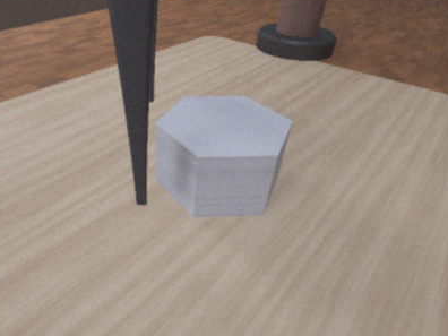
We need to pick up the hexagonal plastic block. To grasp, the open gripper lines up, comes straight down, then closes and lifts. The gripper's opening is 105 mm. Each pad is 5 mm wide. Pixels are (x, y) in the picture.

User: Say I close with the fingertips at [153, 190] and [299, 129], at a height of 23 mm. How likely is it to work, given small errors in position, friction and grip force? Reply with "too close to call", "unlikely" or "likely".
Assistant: likely
